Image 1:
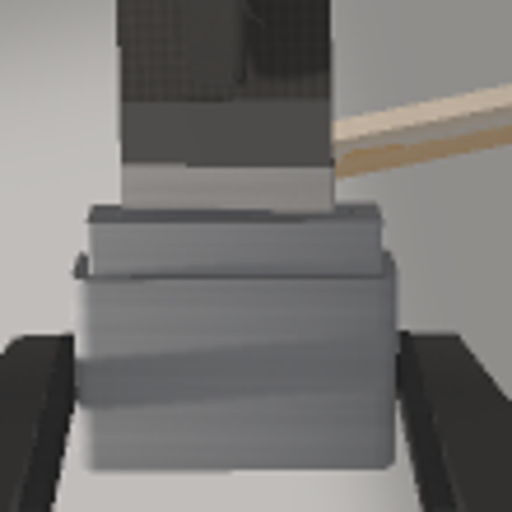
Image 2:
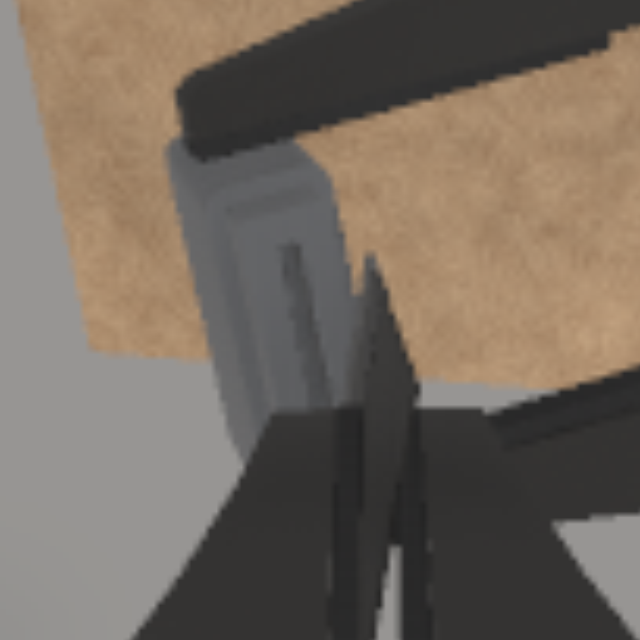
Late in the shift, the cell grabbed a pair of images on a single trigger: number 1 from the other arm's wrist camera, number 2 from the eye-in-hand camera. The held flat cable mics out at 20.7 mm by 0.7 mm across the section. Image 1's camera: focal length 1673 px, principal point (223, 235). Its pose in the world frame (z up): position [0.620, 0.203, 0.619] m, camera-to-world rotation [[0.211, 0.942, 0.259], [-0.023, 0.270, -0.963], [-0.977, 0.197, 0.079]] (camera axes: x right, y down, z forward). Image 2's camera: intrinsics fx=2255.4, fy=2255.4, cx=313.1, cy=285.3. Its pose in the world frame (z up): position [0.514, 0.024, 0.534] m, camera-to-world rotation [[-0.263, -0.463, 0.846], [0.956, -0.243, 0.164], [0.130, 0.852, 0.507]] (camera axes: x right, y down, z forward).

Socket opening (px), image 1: (234, 212)
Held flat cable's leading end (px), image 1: (226, 209)
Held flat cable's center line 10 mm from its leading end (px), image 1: (223, 101)
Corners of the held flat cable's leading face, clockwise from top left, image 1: (123, 208), (126, 207), (333, 210), (330, 211)
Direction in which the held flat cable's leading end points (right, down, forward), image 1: [0.02, 0.99, 0.12]
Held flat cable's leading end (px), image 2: (349, 379)
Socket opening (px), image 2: (318, 374)
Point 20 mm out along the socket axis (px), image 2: (385, 465)
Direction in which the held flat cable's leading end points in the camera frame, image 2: [-0.09, -0.33, 0.94]
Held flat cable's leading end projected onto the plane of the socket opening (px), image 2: (346, 375)
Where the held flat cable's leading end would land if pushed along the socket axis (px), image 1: (226, 218)

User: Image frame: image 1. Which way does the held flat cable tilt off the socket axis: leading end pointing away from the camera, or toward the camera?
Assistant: Toward

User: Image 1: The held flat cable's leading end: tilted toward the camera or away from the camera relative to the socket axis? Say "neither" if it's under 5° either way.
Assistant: Toward

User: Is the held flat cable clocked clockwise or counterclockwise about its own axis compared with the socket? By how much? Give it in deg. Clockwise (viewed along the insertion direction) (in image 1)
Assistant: Clockwise, 20°

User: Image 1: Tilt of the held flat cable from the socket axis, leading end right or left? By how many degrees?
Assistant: Right, 1°

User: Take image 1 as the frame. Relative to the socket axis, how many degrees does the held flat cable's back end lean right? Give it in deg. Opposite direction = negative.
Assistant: -1

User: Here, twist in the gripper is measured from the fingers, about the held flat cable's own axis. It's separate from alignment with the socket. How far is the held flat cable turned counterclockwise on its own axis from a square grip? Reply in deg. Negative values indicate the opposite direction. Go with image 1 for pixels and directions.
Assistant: -10

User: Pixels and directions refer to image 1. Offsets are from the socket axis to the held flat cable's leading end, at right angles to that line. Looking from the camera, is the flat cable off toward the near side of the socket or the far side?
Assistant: Near side

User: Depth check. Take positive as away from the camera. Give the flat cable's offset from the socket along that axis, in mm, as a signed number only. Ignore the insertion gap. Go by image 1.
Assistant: -2.2
